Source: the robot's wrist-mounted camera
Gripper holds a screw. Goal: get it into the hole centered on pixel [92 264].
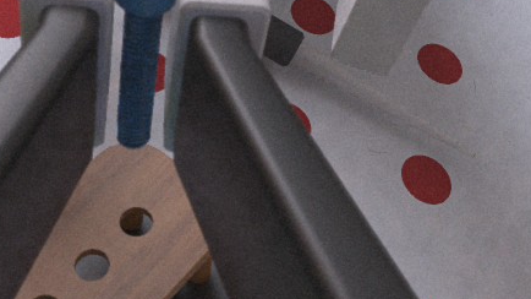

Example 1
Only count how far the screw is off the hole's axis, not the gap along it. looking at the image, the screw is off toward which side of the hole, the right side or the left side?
the right side
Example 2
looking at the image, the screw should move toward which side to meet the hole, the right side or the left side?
the left side
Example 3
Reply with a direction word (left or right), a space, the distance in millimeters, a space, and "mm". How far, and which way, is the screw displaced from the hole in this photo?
right 6.9 mm
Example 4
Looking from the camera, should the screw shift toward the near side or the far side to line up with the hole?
Near side
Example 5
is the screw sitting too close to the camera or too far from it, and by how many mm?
too far from the camera, 0.6 mm
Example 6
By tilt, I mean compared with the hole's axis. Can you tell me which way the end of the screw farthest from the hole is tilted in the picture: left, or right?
Right
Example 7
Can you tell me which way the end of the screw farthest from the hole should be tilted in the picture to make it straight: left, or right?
Left
